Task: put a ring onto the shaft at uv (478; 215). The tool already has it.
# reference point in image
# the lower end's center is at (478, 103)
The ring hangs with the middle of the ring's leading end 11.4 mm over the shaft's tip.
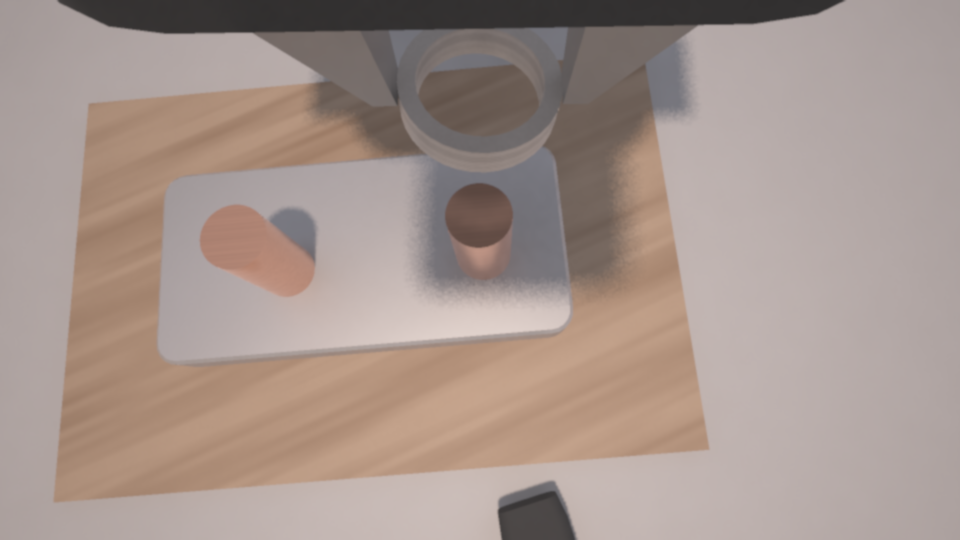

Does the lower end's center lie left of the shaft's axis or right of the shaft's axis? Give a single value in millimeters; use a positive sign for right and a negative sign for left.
2.0
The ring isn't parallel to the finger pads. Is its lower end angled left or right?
left
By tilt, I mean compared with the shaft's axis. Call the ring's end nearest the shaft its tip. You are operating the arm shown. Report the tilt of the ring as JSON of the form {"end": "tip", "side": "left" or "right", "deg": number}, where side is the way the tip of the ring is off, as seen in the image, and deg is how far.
{"end": "tip", "side": "left", "deg": 6}
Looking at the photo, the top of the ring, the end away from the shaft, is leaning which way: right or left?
right
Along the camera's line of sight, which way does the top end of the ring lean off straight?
Away from the camera
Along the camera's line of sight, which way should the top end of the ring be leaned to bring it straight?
Toward the camera
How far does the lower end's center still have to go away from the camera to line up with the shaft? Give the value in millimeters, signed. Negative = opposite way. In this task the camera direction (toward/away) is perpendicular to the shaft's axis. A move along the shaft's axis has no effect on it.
-19.2
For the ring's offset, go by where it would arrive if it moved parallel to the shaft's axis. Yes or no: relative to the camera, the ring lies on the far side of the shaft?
Yes
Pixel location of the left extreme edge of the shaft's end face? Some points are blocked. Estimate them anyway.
(445, 218)
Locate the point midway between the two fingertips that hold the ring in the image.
(479, 89)
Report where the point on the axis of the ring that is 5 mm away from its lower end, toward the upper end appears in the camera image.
(479, 87)
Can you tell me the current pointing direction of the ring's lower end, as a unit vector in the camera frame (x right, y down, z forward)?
[-0.06, 0.32, 0.94]
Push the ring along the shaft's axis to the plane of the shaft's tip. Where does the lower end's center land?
(480, 130)
